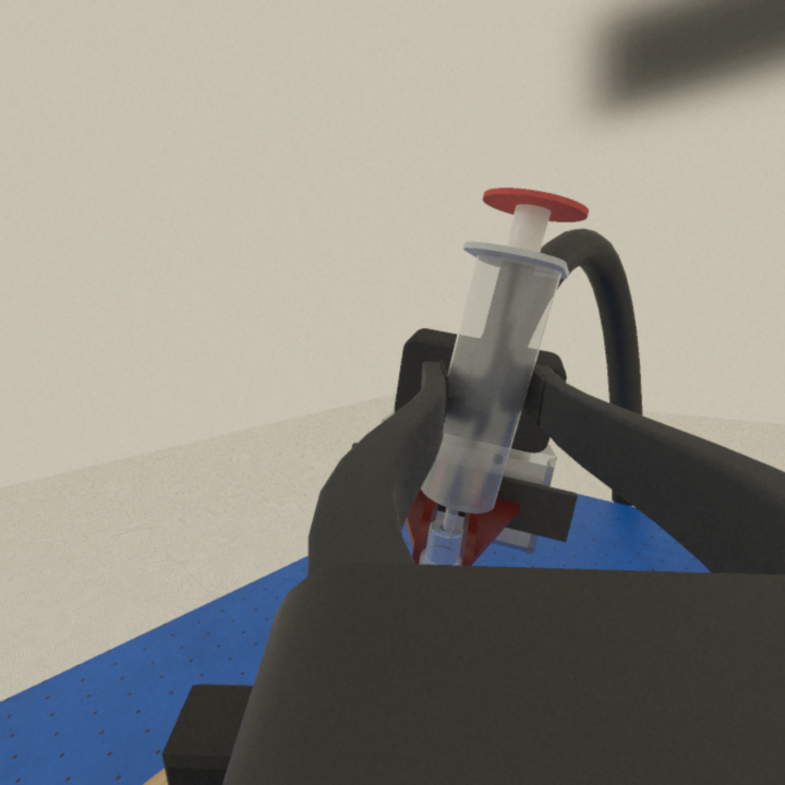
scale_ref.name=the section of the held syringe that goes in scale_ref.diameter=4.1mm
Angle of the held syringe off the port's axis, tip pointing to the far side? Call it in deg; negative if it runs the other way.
-4.5

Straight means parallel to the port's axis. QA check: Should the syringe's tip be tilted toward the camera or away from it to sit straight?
The tip should be tilted 4.5° away from the camera.

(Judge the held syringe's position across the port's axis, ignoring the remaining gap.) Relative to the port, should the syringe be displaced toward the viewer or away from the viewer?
Away from the viewer

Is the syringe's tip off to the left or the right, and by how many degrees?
The left, 4.7°

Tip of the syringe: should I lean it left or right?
Right.
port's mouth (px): [446, 527]
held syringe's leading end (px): [447, 528]
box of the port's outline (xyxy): [439, 523, 453, 531]
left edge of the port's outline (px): [439, 526]
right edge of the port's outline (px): [453, 529]
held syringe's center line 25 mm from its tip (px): [466, 456]
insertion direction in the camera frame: [-0.12, 0.95, 0.28]
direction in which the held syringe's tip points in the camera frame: [-0.21, 0.95, 0.22]

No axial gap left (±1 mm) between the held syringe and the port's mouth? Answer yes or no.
yes
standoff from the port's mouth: 0 mm
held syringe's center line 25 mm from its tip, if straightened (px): [459, 457]
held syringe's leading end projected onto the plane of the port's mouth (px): [447, 529]
